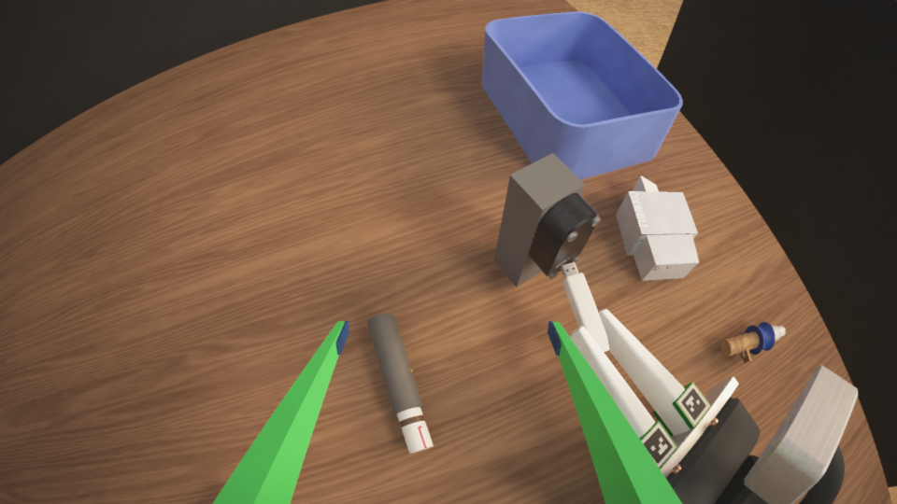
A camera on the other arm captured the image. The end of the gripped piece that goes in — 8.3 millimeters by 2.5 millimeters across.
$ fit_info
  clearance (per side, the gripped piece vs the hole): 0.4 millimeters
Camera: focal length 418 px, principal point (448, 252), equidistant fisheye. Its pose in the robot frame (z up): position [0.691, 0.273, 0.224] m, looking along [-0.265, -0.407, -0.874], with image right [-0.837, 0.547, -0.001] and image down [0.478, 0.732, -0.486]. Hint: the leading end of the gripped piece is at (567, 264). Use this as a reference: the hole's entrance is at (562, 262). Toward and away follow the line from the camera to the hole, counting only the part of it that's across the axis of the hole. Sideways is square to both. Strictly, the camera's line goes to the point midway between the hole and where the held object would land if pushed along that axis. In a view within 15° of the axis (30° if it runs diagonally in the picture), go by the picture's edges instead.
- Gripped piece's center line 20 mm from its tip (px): (581, 301)
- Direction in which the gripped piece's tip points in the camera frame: [-0.27, -0.89, 0.37]
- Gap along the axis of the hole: 1.7 mm
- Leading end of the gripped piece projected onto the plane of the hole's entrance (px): (565, 261)
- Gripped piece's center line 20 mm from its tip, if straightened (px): (592, 294)
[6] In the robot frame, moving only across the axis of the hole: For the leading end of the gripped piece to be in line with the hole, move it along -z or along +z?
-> +z
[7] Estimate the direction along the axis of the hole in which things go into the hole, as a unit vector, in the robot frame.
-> [0.00, -1.00, 0.00]
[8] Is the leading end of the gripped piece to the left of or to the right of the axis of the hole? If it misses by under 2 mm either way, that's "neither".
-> neither
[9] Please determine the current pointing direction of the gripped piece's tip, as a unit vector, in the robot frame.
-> [-0.30, -0.95, 0.11]
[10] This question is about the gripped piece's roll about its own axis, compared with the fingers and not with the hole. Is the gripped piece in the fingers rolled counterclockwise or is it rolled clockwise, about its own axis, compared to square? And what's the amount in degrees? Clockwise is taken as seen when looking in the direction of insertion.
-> Hard to tell from this view: probably between 2° clockwise and 27° counterclockwise. I'd look again from closer, or from another side.
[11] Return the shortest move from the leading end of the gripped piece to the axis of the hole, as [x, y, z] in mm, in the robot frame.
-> [2.4, 0.0, 1.8]
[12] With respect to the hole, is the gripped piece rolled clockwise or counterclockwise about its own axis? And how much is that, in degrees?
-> Hard to tell from this view: somewhere between 16° clockwise and 13° counterclockwise. A closer look or another angle would help.
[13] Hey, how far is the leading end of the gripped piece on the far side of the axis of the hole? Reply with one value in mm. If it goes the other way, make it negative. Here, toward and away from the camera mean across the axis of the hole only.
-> 2.7
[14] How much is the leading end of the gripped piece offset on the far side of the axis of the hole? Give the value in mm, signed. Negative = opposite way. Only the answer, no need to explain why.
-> 2.7
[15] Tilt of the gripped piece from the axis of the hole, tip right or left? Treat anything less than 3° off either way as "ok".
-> Right
